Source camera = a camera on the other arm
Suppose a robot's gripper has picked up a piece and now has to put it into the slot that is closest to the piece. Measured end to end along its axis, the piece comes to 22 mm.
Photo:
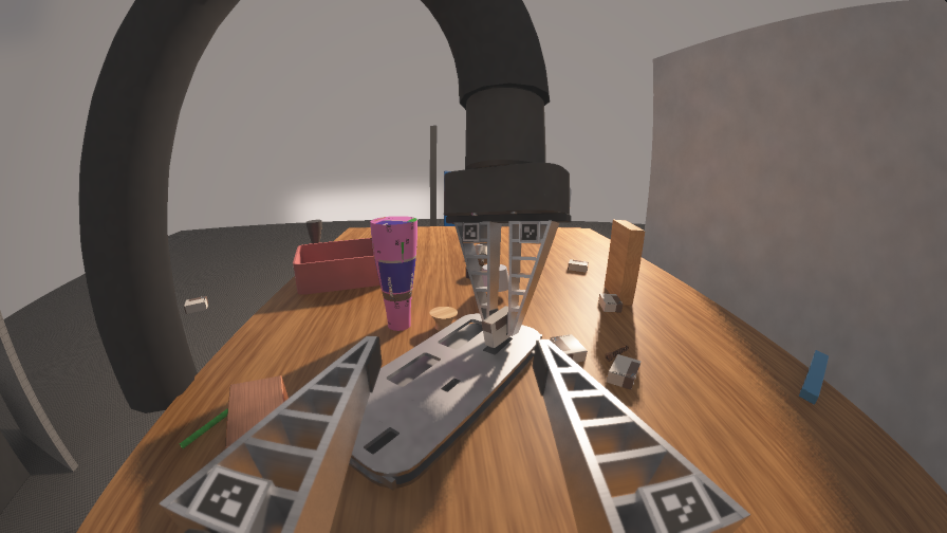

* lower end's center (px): (501, 337)
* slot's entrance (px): (498, 344)
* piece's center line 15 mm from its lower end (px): (499, 322)
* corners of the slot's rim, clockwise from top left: (481, 350), (501, 334), (513, 338), (495, 355)
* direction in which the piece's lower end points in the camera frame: [0.16, 0.93, 0.34]
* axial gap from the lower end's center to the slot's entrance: 3.3 mm
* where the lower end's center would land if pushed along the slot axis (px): (501, 341)
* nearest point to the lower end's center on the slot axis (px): (498, 340)
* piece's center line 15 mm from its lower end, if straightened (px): (502, 321)
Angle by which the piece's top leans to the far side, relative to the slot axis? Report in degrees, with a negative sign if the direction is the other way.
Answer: -3
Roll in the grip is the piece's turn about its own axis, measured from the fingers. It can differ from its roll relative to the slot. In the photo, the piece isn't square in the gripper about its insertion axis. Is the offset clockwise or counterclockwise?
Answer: Clockwise
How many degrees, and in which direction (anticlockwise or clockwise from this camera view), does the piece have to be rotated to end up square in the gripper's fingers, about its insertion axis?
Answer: 15°, anticlockwise
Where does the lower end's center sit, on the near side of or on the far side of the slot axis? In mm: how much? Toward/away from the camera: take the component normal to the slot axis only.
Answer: 5.6 mm to the far side
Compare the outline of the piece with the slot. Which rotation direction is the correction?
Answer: Counterclockwise
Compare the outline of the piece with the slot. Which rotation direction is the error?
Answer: Clockwise
